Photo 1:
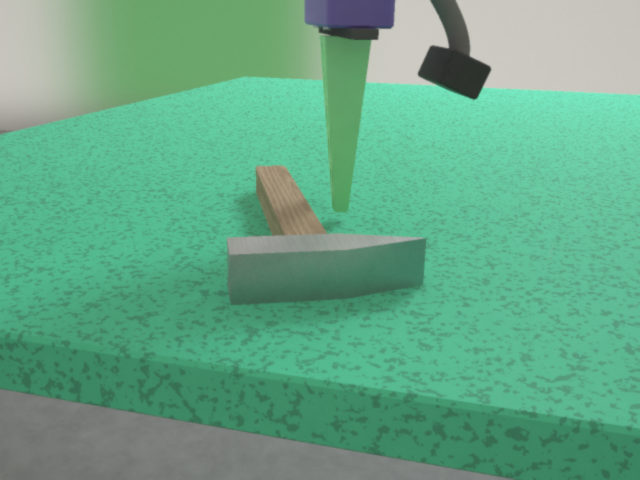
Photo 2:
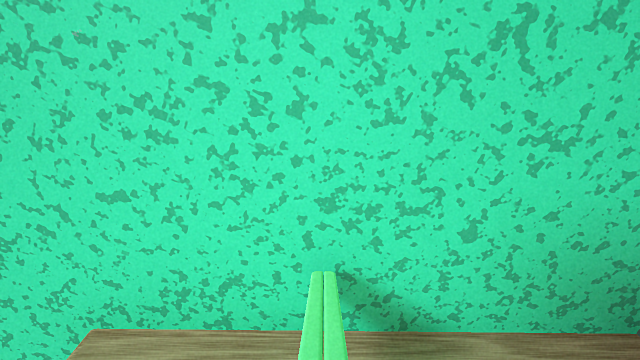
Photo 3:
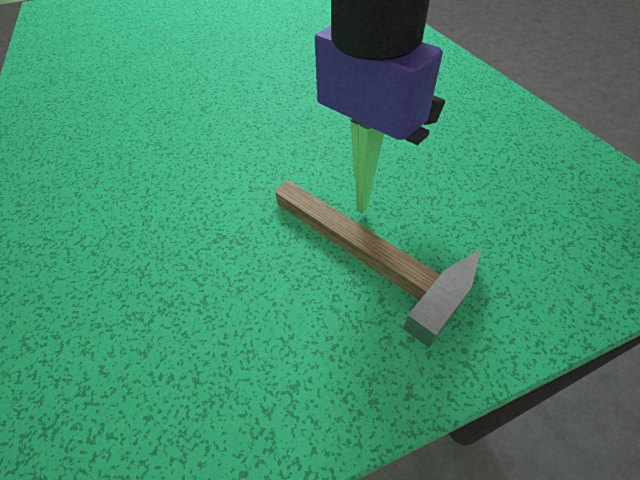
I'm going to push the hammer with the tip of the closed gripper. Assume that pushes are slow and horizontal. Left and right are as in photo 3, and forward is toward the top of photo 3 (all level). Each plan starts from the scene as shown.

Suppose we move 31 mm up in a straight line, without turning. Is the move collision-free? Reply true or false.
true

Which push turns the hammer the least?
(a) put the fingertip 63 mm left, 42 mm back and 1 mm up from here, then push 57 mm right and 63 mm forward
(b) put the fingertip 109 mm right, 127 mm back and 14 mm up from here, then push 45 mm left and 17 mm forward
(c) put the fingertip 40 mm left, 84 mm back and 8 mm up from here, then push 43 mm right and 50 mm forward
(b)

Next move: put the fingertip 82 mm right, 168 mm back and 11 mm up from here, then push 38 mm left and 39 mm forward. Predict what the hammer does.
It slides, and turns clockwise by about 20° (seen from above).

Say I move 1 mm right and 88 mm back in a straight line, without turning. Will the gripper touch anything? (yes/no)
yes

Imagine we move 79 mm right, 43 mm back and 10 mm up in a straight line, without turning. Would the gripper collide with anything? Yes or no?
No

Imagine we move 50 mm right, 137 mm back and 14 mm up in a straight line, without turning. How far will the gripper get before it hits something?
About 46 mm

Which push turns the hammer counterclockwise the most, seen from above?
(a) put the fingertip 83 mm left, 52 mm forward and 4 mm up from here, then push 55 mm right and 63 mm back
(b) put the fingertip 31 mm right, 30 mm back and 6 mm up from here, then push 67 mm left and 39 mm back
(b)

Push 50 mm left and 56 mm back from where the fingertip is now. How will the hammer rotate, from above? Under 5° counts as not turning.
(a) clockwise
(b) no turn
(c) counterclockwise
c

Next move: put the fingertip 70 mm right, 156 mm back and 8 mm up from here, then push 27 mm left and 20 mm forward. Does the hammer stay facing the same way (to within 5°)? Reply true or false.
false

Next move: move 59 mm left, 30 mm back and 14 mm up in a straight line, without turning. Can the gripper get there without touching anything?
No

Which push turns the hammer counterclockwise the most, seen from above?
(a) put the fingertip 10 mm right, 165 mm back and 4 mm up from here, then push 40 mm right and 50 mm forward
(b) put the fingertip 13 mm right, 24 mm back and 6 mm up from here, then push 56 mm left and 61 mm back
(b)

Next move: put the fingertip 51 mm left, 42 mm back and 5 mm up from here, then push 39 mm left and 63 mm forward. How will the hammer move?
It slides along with almost no turn.
